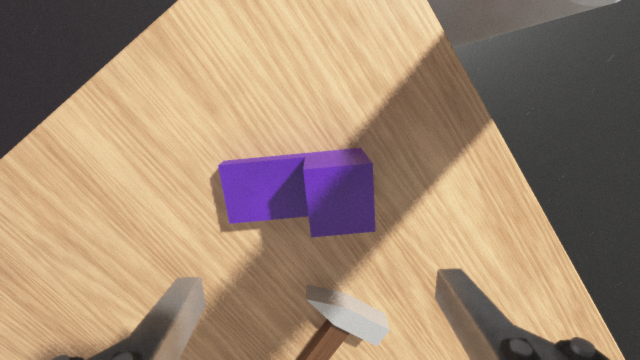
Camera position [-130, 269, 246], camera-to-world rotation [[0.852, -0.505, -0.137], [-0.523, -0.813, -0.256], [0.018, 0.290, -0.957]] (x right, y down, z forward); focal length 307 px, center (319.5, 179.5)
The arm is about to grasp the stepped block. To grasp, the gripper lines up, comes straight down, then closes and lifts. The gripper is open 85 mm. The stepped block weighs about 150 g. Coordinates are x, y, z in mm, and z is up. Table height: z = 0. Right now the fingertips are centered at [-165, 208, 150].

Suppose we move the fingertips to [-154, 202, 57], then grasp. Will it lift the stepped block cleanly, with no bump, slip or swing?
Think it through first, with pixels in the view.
Open fingertips: [271, 200] and [400, 196]
Their height above the table: 57 mm
Way in: clear.
Between the pads: nothing. They close 4 mm short of it.
Answer: No
